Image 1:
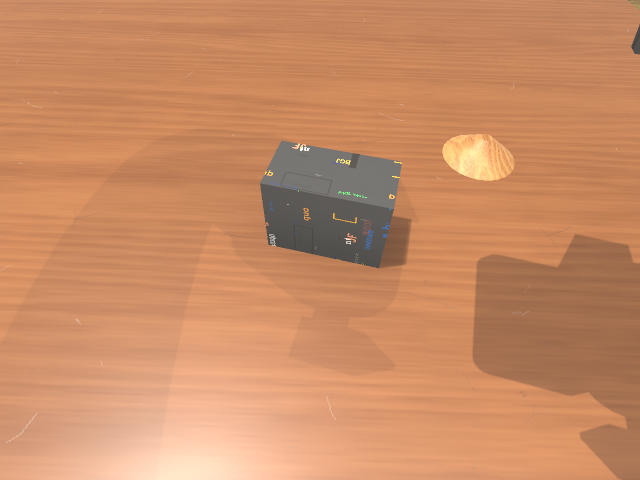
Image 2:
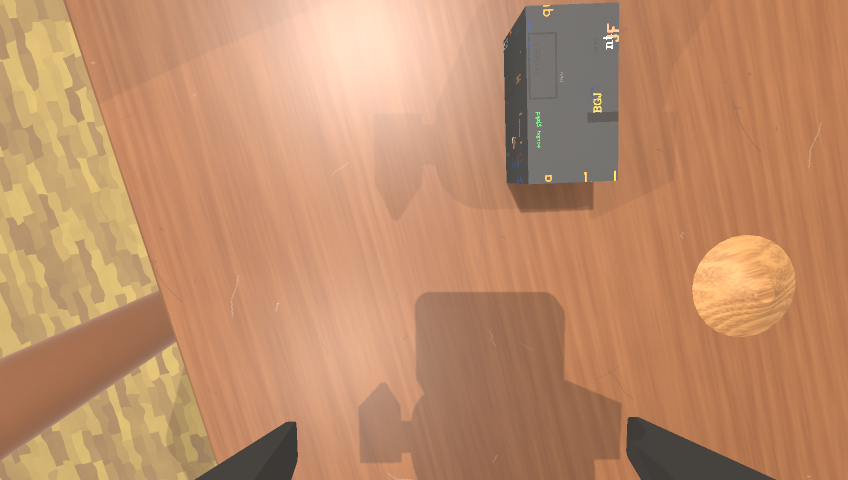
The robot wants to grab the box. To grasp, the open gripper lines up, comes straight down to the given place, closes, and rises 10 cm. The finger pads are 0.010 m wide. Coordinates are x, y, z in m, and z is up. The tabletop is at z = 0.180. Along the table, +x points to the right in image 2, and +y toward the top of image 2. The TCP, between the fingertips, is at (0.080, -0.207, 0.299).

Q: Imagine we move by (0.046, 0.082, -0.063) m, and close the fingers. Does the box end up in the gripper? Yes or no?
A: No
